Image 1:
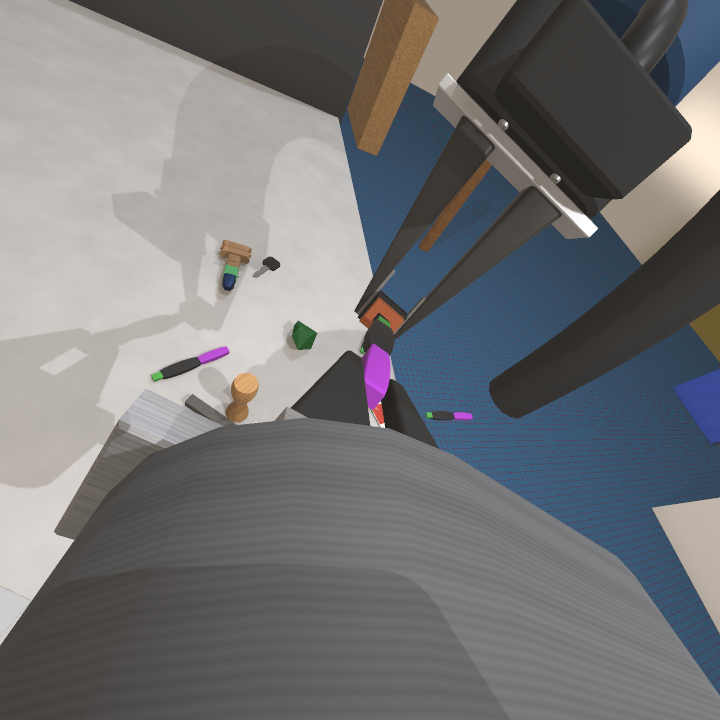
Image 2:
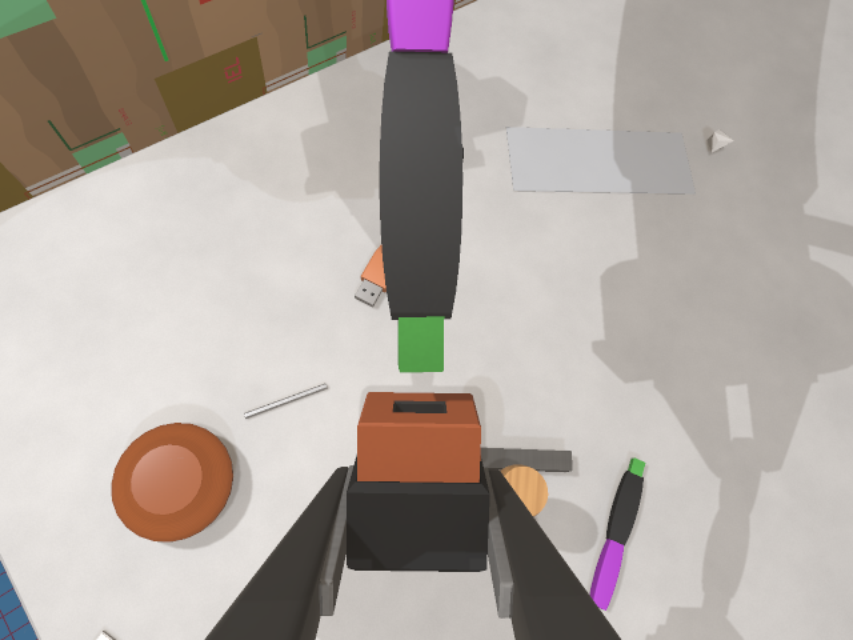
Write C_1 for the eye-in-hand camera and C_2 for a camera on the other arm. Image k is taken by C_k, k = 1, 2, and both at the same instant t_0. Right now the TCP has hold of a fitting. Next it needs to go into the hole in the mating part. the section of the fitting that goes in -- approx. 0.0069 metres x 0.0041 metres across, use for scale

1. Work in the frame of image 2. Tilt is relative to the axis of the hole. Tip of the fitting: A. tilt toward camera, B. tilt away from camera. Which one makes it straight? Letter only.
B

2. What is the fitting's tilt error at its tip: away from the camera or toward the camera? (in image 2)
The tip is off by 2° toward the camera.

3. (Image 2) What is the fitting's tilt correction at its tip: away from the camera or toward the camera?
The tip needs 2° away from the camera.

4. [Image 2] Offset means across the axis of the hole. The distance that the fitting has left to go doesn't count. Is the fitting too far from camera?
No

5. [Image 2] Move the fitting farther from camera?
Yes
